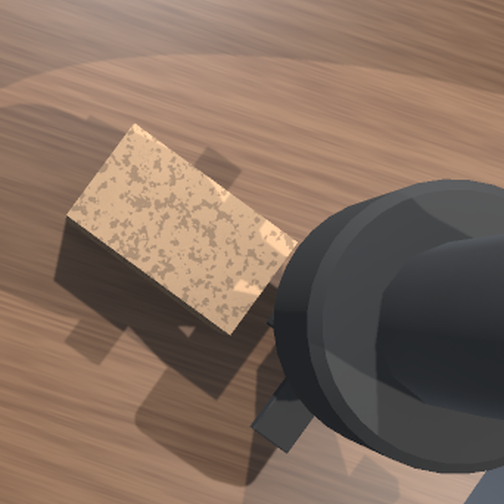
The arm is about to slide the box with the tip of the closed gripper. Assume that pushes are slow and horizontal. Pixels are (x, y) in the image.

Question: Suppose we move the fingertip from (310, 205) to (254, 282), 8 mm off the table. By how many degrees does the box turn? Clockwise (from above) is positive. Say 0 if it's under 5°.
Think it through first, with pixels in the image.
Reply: In the image, it goes mostly down.
The center of mass is at (177, 231).
The push's line passes right of the center of mass.
Pushing down, right of the center of mass, turns it clockwise.
Answer: 31
